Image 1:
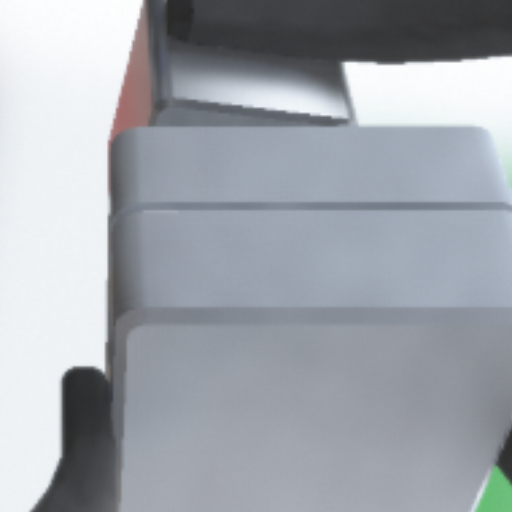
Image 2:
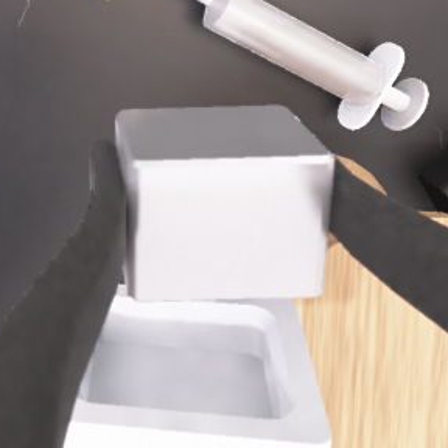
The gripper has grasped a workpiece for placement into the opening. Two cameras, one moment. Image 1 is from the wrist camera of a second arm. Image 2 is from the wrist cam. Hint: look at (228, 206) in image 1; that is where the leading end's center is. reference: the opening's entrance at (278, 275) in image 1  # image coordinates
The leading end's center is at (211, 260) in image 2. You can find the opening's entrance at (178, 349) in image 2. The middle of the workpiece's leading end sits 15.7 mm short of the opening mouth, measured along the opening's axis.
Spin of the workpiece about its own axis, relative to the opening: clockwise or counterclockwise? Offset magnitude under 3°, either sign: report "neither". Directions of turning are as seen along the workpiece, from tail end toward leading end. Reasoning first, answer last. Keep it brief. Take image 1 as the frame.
Across its leading end, its midline runs from (136, 196) to (319, 217)
Matched to the opening, that would run from (134, 207) to (322, 206)
So it's rolled about 9° counterclockwise
Answer: counterclockwise

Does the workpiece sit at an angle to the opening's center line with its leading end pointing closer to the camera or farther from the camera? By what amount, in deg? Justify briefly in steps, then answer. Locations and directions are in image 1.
Leading end at (228, 206)
20 mm back along its center line: (215, 100)
If it were straight, that would be at (215, 100)
The difference has a component of 0.0 px closer to the camera
At about 5.62 px/mm, that's 0.0 / 5.62 = 0.0 mm
Its tail end leans asin(0.0 / 20) = 0° that way
Answer: 0°

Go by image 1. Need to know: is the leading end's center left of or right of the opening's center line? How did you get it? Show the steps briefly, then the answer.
Leading end at (228, 206), opening at (278, 275)
Gap along the axis ≈ 15.7 mm
Pushed straight in, it lands at (240, 305)
Its miss has a component of 41.8 px left
Scale that way ≈ 9.02 px/mm
Offset = 41.8 / 9.02 = 4.6 mm
Answer: left

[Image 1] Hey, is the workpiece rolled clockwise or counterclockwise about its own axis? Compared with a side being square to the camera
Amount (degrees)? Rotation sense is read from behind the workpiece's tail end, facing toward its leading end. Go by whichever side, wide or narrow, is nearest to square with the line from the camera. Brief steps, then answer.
Across its leading end, its midline runs from (136, 196) to (319, 217)
Square to the camera, that would run from (135, 217) to (323, 195)
So it's rolled about 19° counterclockwise
Answer: counterclockwise, 19°

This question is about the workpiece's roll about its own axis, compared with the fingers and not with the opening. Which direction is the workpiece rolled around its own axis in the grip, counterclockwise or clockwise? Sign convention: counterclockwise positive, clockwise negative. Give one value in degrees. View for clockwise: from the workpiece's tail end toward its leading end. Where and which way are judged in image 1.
0

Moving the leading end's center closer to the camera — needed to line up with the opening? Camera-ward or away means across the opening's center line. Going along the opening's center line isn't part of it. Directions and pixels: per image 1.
yes
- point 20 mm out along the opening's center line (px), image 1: (259, 152)
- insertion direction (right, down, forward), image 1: [-0.02, 0.72, -0.69]
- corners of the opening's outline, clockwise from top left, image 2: (95, 300), (264, 312), (284, 411), (79, 393)
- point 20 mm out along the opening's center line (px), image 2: (181, 248)
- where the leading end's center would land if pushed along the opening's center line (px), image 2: (208, 338)
